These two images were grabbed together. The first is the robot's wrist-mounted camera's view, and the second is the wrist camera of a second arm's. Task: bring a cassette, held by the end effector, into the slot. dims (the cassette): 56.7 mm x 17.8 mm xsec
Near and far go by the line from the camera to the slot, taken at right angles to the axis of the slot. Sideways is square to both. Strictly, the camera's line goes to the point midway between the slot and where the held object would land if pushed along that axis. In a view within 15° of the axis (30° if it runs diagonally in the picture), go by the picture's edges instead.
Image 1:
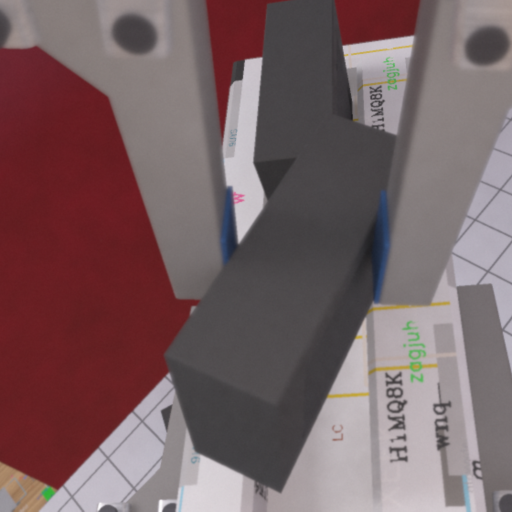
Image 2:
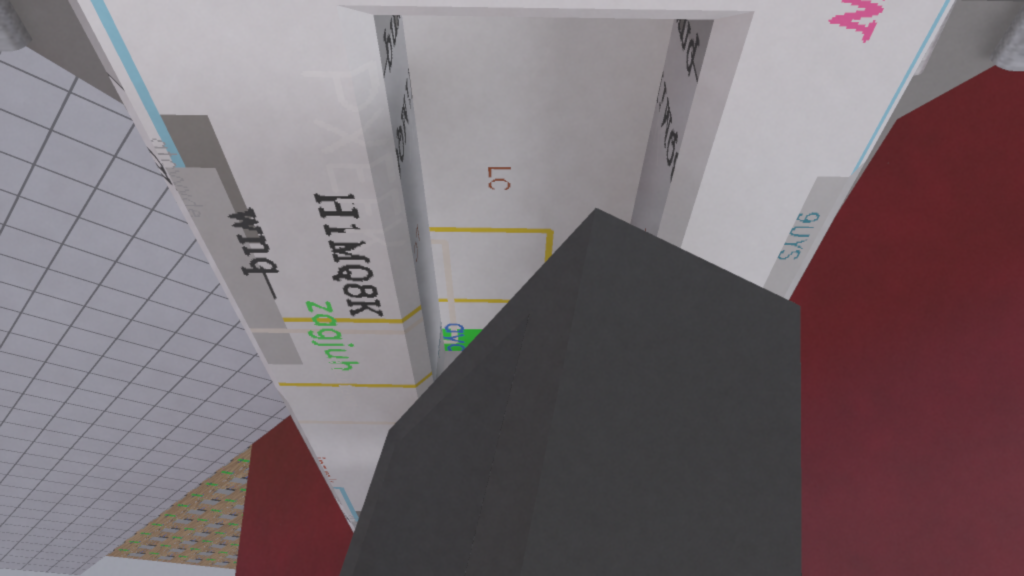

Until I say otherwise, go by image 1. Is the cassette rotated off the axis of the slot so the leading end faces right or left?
left
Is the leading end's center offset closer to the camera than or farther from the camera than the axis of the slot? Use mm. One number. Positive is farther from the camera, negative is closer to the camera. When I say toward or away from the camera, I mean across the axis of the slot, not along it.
6.9
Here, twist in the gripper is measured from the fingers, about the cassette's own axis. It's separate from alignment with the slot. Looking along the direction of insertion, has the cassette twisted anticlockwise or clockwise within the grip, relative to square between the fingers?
clockwise
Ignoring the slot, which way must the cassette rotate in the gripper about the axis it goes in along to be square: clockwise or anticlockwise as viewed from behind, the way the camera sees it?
anticlockwise
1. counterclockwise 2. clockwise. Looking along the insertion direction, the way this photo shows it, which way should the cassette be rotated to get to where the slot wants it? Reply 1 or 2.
1
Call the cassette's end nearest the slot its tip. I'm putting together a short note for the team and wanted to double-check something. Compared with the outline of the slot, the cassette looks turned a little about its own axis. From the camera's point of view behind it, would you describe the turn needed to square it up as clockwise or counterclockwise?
Counterclockwise
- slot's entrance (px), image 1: (311, 390)
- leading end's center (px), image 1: (303, 348)
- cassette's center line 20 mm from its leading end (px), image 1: (305, 295)
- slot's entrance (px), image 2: (530, 302)
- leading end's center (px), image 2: (537, 382)
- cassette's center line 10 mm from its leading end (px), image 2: (517, 473)
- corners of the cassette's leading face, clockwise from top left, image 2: (596, 203), (800, 301), (507, 471), (389, 427)
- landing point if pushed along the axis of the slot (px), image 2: (537, 339)
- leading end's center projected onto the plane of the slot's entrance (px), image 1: (308, 359)
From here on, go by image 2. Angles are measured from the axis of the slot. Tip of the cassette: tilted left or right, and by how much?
Right by 12°
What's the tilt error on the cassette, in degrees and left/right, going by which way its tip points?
12° right
